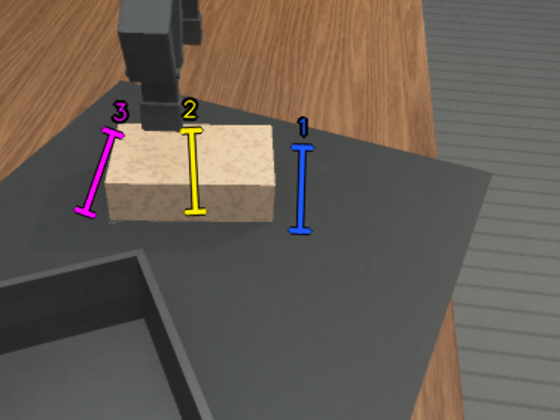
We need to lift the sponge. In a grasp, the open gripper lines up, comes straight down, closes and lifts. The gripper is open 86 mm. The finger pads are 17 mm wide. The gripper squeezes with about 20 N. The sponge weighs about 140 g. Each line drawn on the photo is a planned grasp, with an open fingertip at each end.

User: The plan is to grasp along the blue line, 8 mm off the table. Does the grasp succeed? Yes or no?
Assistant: No
